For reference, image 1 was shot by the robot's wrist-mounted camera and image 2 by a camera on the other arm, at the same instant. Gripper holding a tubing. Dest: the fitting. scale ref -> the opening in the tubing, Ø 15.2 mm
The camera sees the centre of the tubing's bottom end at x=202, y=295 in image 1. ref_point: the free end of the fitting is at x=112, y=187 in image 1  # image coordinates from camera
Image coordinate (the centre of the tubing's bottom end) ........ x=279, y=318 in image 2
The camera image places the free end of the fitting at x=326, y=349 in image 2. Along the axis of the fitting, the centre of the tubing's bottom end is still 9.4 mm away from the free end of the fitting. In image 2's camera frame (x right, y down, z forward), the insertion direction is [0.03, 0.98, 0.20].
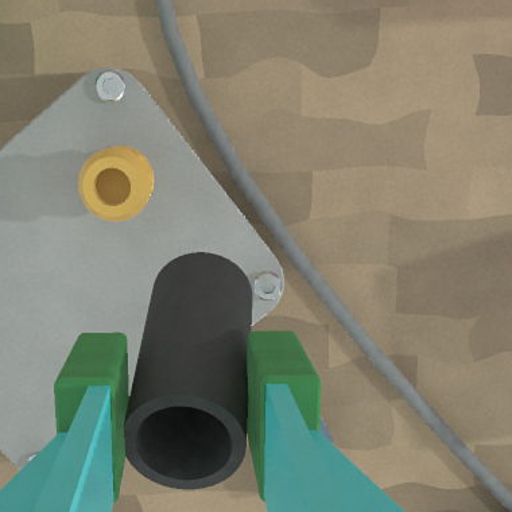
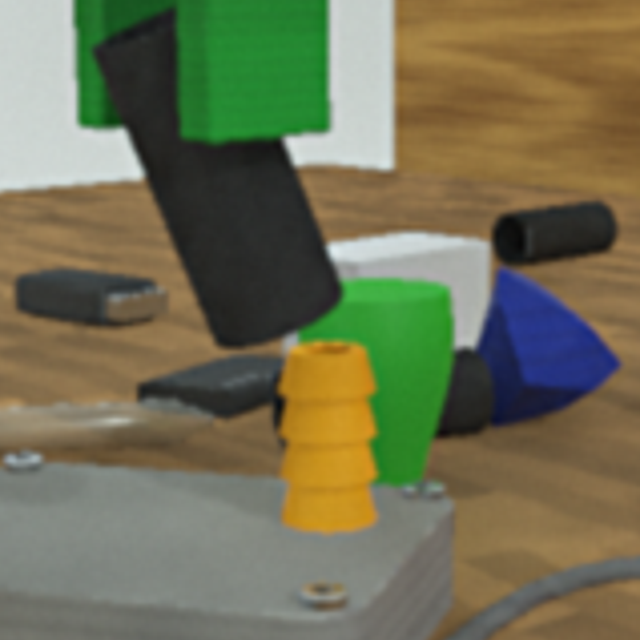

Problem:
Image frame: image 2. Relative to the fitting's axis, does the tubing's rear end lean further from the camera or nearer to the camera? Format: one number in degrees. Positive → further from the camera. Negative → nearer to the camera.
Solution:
-8.1
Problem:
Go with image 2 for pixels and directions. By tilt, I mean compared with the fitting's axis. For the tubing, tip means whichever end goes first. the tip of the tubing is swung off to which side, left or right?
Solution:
right
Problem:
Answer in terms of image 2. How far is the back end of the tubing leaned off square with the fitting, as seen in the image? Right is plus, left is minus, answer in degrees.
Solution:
-20.3°
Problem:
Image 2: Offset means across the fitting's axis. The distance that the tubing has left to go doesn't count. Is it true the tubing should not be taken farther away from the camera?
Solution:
No
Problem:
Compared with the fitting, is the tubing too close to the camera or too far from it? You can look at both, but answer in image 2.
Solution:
Too close
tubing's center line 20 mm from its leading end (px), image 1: x=194, y=355
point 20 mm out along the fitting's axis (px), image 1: x=103, y=194
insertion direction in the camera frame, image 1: [-0.01, -0.29, 0.96]
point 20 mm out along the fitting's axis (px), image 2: x=325, y=218
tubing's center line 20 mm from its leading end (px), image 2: x=226, y=186
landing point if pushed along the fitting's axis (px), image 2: x=280, y=385
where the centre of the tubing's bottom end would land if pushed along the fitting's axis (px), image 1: x=201, y=287
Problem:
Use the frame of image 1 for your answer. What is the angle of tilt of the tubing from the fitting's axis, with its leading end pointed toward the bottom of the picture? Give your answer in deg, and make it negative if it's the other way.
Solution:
-21.2
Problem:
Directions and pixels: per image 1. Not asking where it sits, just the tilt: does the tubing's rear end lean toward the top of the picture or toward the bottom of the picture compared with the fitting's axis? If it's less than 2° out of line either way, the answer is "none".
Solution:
down
